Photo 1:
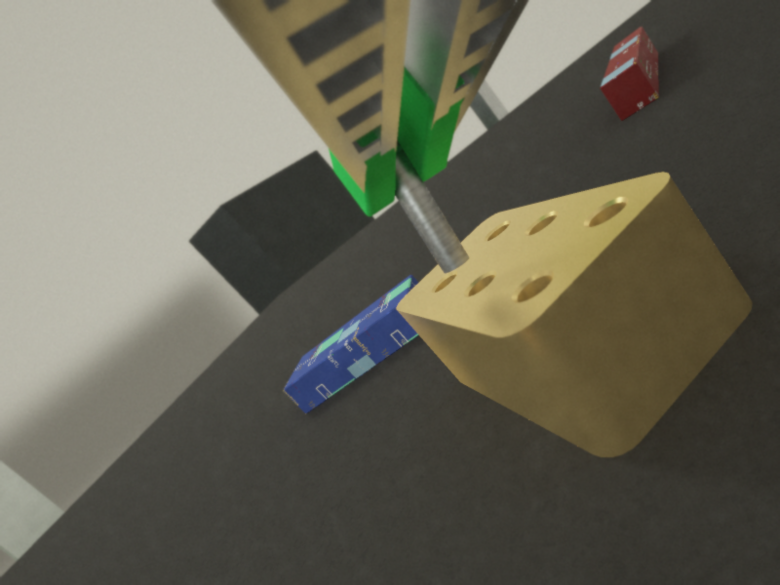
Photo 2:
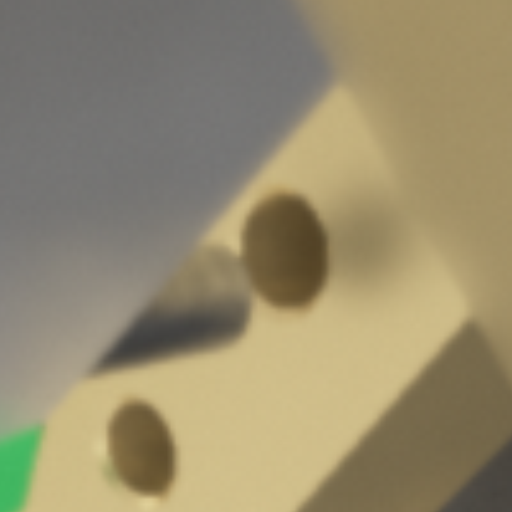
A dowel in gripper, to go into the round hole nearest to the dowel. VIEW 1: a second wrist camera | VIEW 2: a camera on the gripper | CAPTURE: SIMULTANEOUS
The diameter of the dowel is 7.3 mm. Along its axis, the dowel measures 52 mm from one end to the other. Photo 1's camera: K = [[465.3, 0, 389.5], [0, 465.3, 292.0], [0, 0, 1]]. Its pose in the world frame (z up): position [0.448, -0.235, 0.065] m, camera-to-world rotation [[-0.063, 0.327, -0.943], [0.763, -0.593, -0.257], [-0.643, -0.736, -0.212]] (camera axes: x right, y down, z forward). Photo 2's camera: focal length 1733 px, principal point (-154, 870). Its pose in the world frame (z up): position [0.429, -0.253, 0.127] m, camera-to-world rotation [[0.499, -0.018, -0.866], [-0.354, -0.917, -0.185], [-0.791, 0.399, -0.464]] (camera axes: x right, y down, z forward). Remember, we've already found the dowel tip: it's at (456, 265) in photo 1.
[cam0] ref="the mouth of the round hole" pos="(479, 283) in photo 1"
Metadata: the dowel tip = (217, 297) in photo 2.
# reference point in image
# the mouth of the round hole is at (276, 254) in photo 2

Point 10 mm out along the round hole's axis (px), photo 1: (455, 253)
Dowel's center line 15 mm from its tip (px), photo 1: (423, 212)
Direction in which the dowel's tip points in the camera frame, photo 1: [0.54, 0.82, 0.17]
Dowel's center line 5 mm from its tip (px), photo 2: (160, 308)
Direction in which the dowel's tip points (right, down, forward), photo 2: [0.86, -0.29, 0.41]
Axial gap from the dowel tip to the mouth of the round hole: 7.6 mm
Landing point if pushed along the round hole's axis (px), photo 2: (290, 271)
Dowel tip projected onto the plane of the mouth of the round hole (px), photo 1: (475, 288)

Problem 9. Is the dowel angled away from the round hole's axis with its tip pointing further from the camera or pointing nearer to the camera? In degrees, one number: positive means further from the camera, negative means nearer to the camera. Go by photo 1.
-4

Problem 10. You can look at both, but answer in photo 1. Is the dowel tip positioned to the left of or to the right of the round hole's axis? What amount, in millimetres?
1.5 mm left

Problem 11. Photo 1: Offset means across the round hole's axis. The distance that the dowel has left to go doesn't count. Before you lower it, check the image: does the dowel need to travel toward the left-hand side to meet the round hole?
No

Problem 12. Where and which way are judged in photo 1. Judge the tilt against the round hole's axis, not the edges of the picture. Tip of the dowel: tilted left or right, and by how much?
Left by 7°

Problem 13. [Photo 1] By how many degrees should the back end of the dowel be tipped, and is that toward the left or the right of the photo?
7°, toward the left.

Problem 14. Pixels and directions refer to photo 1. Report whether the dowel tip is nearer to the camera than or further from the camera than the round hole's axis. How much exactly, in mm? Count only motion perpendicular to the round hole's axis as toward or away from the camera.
0.6 mm nearer
